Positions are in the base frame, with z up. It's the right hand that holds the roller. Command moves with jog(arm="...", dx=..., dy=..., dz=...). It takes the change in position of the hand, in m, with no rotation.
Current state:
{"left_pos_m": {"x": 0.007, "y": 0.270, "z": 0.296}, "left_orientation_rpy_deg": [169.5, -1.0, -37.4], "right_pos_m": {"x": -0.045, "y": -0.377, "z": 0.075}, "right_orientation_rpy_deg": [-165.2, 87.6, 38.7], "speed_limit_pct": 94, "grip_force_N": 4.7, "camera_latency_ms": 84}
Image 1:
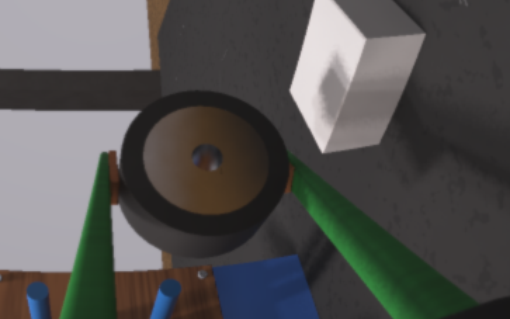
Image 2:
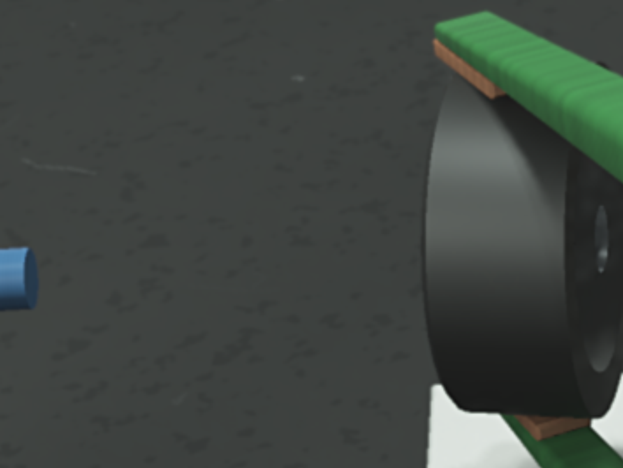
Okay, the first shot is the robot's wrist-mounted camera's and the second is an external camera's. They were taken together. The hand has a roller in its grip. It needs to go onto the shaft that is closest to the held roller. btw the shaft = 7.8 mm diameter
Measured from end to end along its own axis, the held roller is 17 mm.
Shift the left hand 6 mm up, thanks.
jog(arm="left", dx=0.000, dy=0.000, dz=0.006)
